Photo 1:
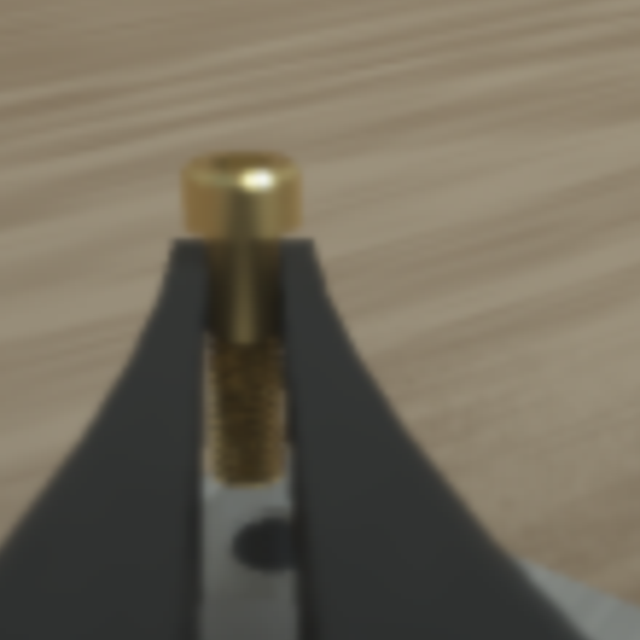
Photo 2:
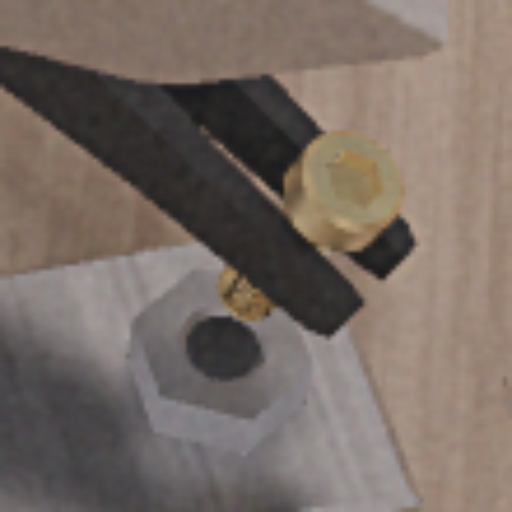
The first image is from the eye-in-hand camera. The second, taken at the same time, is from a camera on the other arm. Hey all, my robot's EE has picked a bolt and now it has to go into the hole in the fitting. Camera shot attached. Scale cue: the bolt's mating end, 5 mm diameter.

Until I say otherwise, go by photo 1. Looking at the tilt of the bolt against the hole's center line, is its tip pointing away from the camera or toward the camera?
Toward
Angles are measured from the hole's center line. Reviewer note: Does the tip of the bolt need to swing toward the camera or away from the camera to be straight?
The tip needs to swing 17.1° away from the camera.
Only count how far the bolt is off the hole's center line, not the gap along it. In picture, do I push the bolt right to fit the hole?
Yes
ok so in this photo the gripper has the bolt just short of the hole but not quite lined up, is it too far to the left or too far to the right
too far to the left
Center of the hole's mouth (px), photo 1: (273, 539)
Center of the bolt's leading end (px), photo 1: (248, 476)
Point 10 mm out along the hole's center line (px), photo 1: (272, 425)
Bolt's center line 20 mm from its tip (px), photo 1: (241, 189)
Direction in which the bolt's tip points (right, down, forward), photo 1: [0.00, 0.99, 0.17]
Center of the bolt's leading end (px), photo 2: (246, 291)
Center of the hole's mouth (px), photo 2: (223, 343)
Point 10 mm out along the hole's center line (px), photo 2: (238, 271)
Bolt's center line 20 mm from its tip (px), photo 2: (346, 188)
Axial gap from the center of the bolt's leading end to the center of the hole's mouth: 0.0055 m
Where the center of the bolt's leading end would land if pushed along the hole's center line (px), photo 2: (238, 330)
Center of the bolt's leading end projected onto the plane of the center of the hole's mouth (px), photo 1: (249, 537)
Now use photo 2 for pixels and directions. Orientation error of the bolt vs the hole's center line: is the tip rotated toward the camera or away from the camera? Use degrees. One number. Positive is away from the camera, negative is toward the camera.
7.3
